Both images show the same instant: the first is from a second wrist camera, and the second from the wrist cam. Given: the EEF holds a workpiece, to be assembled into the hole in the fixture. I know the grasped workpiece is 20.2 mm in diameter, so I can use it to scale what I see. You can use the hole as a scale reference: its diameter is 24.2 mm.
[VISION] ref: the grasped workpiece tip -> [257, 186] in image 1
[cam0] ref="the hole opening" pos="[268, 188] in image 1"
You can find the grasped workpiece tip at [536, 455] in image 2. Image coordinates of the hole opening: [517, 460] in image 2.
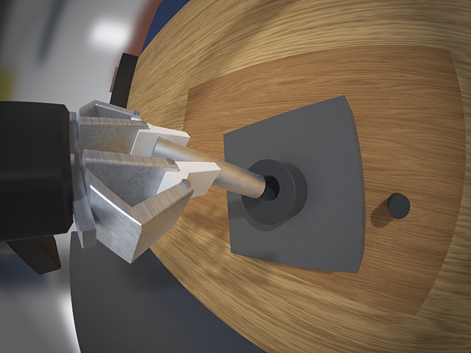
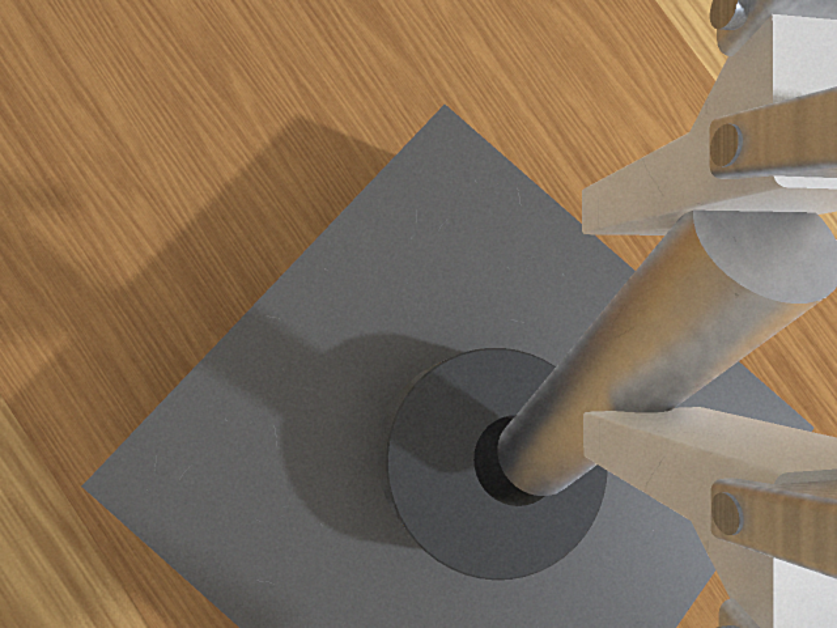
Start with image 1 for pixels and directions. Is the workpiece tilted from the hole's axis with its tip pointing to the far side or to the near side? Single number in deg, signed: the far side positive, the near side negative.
-13
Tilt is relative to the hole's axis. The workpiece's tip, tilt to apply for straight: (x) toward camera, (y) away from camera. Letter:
y
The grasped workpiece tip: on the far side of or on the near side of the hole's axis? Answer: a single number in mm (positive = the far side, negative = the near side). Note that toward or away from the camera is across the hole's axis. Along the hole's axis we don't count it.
1.1
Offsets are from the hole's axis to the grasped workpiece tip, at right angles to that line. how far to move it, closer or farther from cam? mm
closer, 1.1 mm
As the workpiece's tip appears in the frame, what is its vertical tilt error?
Tip tilted down
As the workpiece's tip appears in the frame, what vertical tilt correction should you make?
Tip tilted up
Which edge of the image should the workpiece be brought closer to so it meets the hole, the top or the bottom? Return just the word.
bottom
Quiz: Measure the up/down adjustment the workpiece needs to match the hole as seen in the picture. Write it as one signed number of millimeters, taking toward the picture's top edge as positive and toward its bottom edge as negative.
-1.9 mm
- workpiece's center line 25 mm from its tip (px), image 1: [233, 178]
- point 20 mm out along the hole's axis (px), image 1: [255, 189]
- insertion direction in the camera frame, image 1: [0.70, 0.01, 0.71]
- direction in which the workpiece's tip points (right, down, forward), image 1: [0.82, 0.29, 0.50]
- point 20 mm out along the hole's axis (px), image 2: [542, 465]
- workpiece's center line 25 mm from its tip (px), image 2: [575, 418]
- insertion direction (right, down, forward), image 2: [-0.12, 0.15, 0.98]
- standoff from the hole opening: 15.2 mm
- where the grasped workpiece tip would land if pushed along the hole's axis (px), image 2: [518, 452]
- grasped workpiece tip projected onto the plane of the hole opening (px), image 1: [267, 186]
